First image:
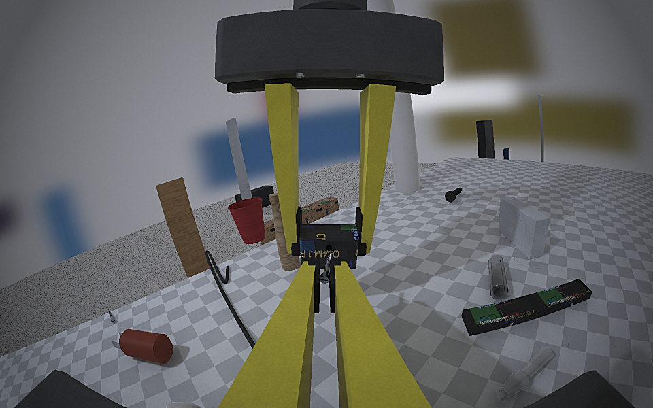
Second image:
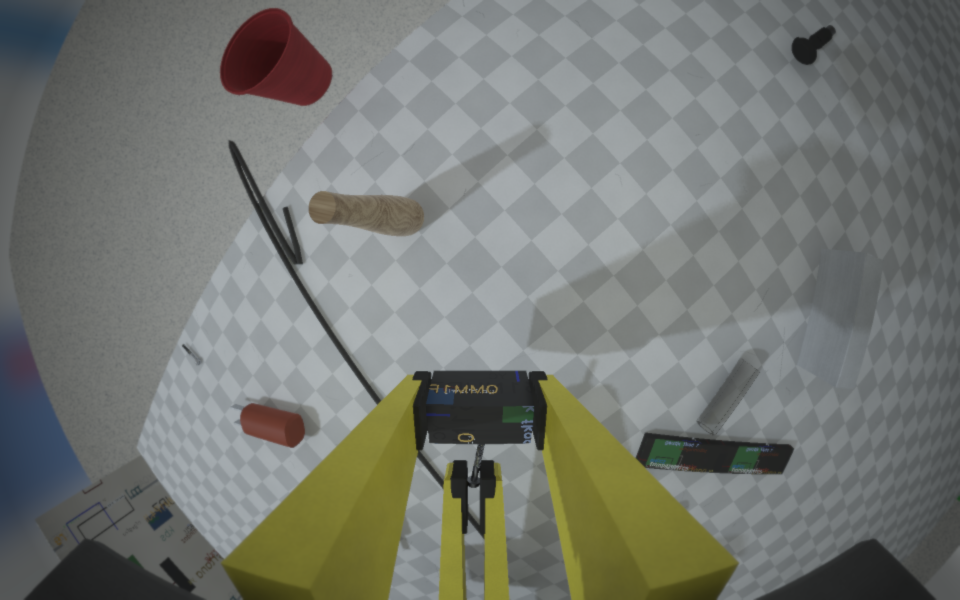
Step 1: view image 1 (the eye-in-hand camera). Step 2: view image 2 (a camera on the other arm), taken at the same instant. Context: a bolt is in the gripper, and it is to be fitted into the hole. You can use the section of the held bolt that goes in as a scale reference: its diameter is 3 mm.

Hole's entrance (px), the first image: (328, 247)
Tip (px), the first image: (330, 255)
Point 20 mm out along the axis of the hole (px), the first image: (329, 267)
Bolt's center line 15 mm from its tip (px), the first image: (326, 270)
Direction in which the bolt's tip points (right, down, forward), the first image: [0.15, -0.40, 0.91]
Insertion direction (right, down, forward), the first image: [0.00, -0.44, 0.90]
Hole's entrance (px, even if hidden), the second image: (479, 436)
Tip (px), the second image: (481, 443)
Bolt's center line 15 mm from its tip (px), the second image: (475, 469)
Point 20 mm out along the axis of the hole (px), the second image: (479, 471)
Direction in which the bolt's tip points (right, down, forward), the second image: [0.16, -0.95, -0.28]
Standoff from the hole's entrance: 6 mm
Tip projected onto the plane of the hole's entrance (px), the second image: (481, 432)
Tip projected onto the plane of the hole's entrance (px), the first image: (330, 250)
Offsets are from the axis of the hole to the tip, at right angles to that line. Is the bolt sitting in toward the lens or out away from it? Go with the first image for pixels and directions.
out
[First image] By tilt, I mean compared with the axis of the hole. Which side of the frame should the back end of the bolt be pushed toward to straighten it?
Right
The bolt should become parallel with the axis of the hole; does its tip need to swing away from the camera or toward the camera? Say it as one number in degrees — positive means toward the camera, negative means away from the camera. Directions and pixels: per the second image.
2.2
